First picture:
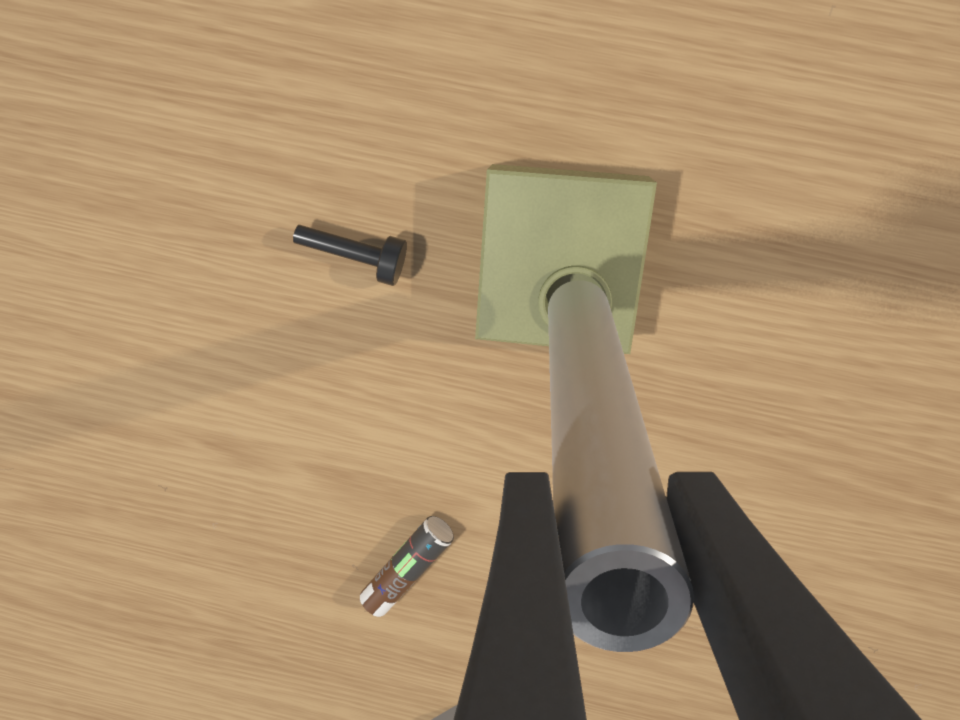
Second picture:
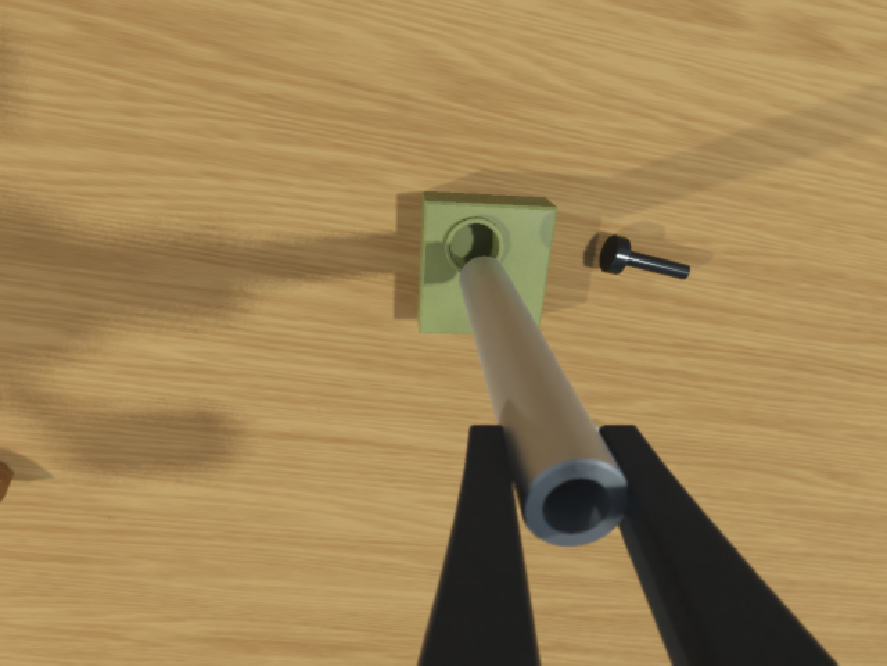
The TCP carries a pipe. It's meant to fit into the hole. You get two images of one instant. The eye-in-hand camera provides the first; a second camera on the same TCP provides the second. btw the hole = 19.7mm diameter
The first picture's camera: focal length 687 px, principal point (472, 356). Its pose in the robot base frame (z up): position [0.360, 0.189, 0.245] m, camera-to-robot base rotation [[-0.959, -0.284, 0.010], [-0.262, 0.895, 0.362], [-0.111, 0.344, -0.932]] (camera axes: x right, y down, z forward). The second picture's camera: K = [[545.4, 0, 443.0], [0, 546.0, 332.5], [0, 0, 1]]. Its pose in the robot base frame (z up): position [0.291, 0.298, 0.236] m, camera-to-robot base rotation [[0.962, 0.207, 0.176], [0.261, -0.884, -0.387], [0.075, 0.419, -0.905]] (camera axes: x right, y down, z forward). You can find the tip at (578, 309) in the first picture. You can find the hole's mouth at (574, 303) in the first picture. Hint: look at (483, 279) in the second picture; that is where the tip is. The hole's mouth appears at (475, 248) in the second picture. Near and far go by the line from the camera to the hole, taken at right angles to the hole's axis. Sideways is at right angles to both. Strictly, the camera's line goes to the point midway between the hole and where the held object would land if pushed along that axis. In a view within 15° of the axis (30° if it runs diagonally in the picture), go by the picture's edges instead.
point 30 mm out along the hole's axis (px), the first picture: (577, 331)
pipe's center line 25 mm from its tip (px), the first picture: (583, 339)
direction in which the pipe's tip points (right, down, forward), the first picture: [0.09, -0.38, 0.92]
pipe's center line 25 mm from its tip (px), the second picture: (492, 303)
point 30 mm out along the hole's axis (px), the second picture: (486, 271)
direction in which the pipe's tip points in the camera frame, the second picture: [-0.06, -0.39, 0.92]
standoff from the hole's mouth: 24.4 mm
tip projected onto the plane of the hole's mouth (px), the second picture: (474, 260)
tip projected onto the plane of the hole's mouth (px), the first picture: (576, 288)
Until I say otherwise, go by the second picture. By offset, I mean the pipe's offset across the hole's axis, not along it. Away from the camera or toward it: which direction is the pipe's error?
Away from the camera.
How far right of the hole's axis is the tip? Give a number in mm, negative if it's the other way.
-2.1
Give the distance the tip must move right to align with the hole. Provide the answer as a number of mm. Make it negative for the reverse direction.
2.1
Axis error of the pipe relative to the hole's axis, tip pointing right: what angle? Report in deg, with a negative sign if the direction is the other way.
0.2
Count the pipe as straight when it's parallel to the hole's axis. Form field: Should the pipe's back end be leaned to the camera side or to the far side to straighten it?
The back end should be leaned 2.2° to the far side.
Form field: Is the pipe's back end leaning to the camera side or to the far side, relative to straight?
The back end leans 2.2° to the camera side.
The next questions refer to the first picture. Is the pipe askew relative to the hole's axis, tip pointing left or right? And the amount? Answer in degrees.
left, 0.8°
